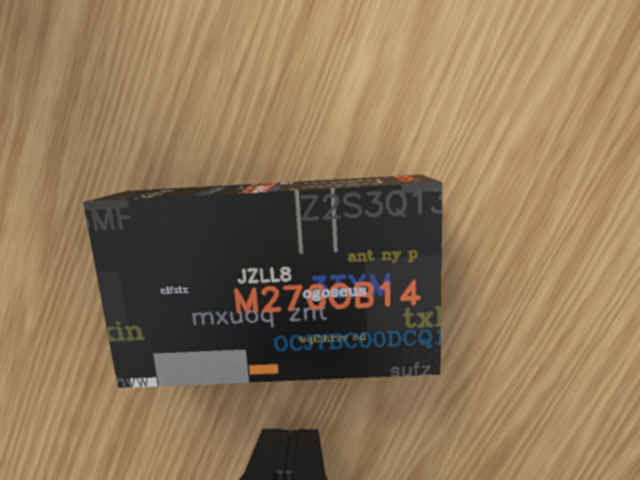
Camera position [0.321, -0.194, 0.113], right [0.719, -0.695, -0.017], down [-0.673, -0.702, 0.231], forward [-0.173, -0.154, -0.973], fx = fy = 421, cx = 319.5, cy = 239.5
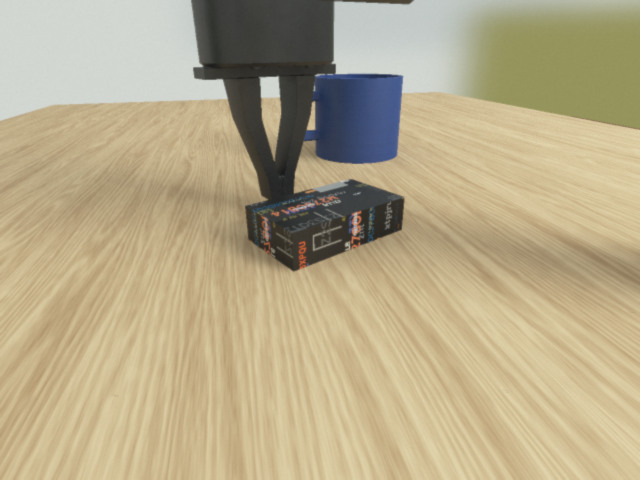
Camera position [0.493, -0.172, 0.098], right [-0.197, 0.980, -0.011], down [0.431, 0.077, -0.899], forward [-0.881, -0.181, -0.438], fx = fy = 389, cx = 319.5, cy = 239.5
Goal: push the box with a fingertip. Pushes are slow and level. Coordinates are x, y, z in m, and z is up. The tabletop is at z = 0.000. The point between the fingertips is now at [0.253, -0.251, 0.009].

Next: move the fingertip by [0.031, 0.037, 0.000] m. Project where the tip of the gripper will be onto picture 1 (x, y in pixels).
[273, 294]

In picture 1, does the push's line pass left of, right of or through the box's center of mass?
Through it

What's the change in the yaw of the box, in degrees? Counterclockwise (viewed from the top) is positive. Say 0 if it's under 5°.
0
